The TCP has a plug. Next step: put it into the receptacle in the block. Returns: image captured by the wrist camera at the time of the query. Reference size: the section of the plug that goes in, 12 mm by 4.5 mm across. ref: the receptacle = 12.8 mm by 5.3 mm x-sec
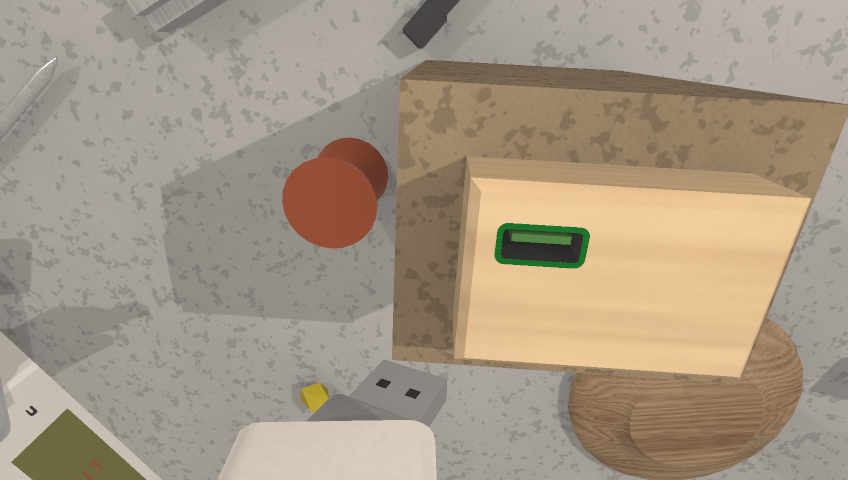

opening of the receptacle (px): [541, 246]
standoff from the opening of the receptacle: 0.7 cm
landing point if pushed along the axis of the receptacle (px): [417, 354]
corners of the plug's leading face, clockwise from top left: [383, 358], [447, 378], [447, 400], [384, 379]
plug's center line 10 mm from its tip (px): [384, 417]
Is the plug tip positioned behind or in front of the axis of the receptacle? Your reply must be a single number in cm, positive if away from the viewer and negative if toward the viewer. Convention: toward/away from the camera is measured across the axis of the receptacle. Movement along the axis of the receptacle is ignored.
1.9
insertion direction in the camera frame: [0.04, -0.39, 0.92]
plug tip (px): [414, 378]
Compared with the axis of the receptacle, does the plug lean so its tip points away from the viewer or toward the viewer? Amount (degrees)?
away, 5°
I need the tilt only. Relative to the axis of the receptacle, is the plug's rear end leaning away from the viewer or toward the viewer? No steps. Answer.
toward
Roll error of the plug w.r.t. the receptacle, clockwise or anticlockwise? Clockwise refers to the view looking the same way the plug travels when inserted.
anticlockwise
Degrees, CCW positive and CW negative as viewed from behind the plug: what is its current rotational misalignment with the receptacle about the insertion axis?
3°
